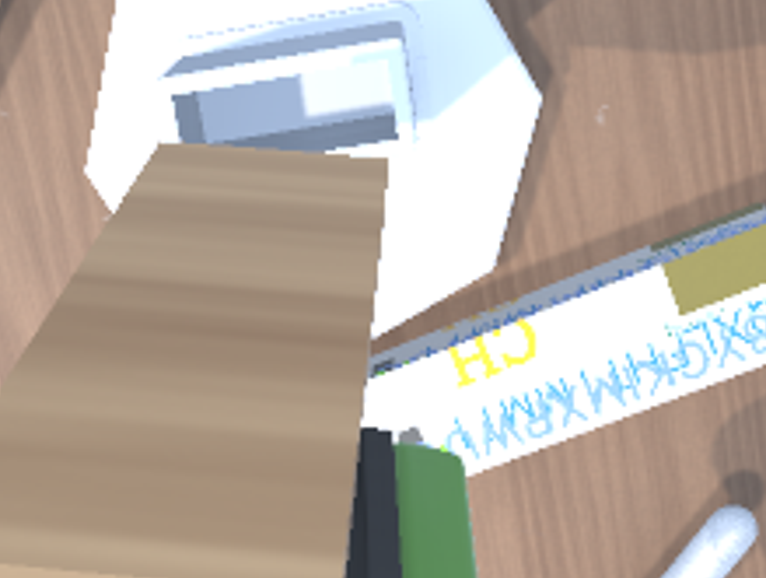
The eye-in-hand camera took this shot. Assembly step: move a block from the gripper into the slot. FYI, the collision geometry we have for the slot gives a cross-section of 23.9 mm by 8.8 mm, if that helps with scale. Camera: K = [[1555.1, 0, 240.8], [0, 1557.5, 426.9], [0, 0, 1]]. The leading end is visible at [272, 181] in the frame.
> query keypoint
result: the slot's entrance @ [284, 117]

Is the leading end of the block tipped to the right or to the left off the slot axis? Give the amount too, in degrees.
Right, 1.2°

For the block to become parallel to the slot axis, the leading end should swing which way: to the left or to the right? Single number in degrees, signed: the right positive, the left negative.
-1.2

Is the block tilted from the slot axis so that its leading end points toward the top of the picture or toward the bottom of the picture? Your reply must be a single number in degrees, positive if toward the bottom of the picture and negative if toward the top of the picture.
-4.9

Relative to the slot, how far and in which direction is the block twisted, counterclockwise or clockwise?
It's twisted 13.2° clockwise.

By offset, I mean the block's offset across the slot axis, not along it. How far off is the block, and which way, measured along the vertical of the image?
2.2 mm toward the bottom

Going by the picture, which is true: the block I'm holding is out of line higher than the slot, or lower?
lower

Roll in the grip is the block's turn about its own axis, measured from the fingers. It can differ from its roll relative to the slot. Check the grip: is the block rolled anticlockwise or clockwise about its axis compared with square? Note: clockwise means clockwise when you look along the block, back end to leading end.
Anticlockwise

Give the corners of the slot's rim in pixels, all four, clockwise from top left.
[171, 95], [387, 58], [398, 139], [185, 173]

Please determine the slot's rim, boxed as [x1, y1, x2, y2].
[171, 58, 398, 173]

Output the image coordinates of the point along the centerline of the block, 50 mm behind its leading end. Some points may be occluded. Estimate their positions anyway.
[198, 391]

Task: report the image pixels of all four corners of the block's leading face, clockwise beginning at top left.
[167, 146], [382, 162], [377, 217], [166, 200]

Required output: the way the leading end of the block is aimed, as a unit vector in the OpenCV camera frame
[0.12, -0.42, 0.90]

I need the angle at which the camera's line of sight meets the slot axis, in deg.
9.7°

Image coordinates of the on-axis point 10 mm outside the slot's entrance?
[277, 132]

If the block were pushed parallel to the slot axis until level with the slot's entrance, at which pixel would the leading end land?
[290, 138]
